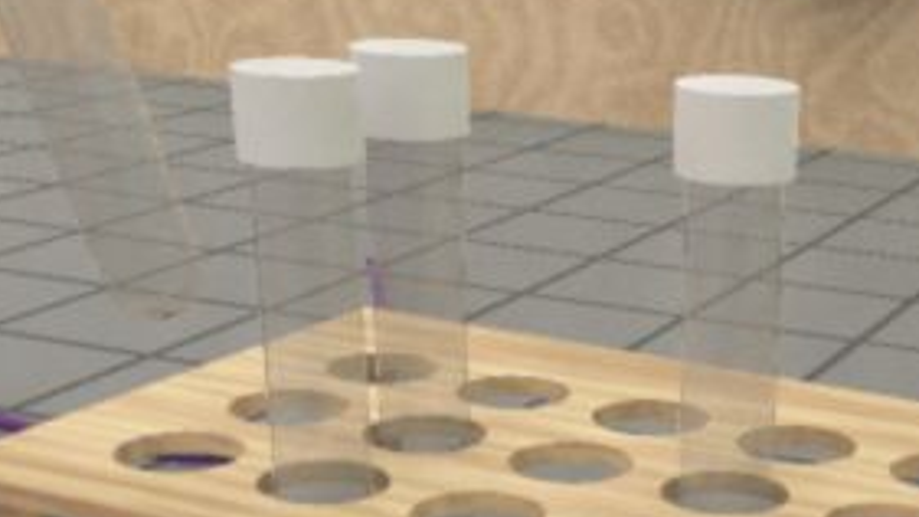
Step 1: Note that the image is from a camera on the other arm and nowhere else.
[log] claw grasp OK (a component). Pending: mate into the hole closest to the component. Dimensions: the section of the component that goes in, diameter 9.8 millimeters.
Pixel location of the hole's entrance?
(179, 451)
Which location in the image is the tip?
(170, 315)
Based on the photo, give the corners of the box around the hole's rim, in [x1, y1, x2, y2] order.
[112, 431, 246, 472]
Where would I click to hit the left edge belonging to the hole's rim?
(112, 454)
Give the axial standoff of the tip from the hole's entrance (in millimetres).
14.4 mm
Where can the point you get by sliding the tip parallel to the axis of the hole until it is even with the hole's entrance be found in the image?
(184, 450)
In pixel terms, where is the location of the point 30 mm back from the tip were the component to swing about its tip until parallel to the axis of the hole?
(138, 3)
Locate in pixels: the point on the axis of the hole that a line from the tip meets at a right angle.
(165, 316)
